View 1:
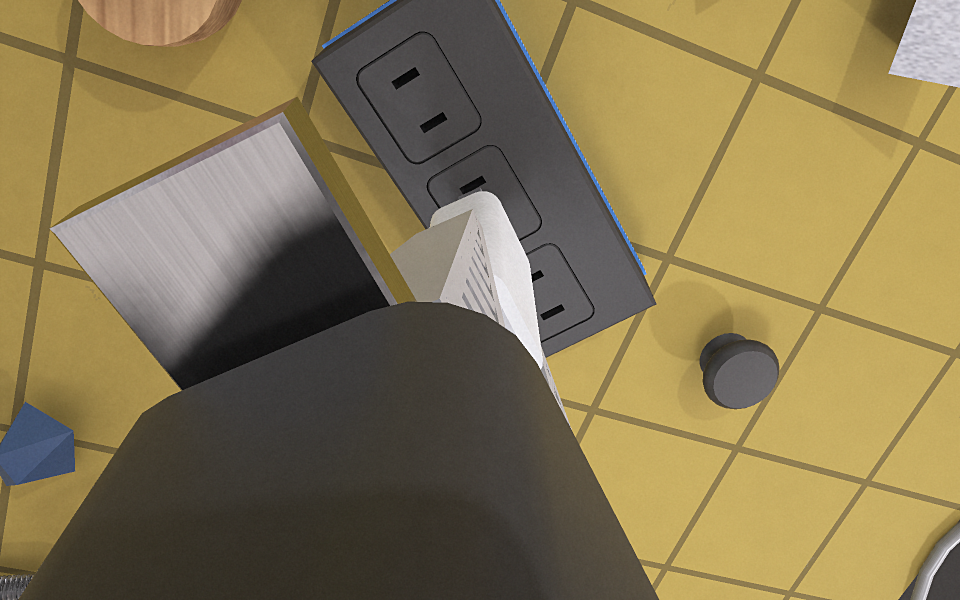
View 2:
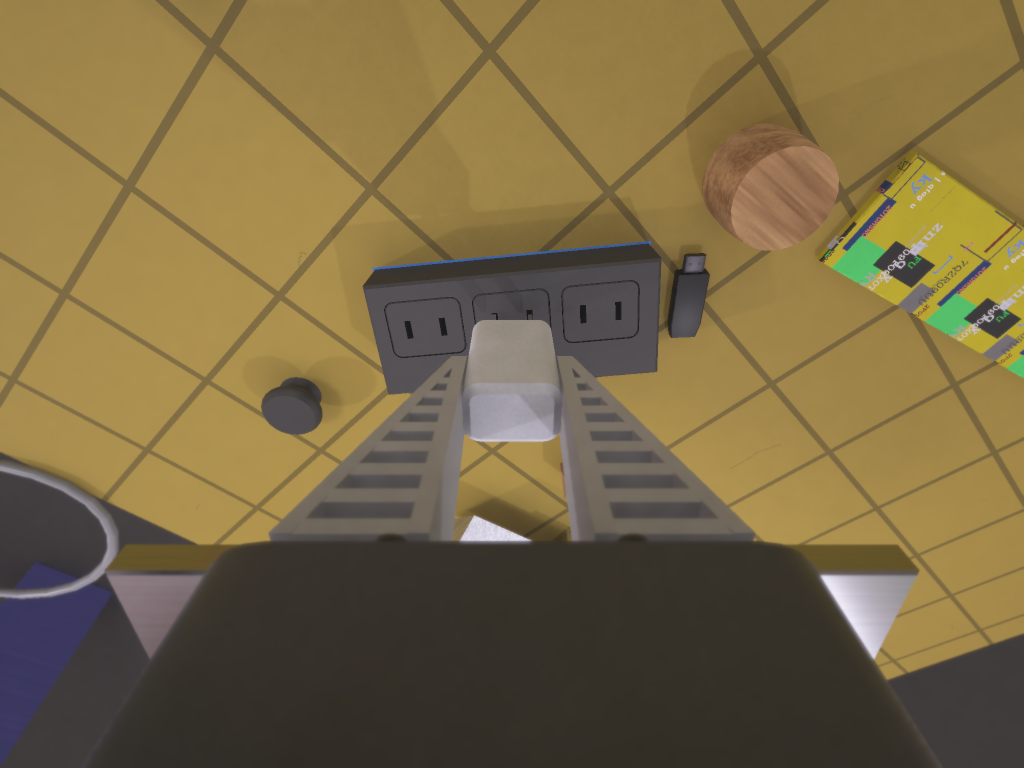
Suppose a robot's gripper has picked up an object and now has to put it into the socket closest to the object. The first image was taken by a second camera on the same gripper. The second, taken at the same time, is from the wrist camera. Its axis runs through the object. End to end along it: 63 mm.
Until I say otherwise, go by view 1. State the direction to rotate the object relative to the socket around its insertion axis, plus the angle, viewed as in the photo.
counterclockwise, 6°
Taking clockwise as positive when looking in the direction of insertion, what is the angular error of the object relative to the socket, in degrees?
6°
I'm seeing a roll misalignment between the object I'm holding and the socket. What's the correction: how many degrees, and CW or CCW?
6° CCW
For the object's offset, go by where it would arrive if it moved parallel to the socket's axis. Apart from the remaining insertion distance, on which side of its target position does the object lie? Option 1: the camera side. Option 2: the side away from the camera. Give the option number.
2
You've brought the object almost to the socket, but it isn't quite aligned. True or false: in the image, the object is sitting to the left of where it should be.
True
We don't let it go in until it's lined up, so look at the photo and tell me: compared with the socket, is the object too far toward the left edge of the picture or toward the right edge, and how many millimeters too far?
Toward the left edge, 1.1 mm
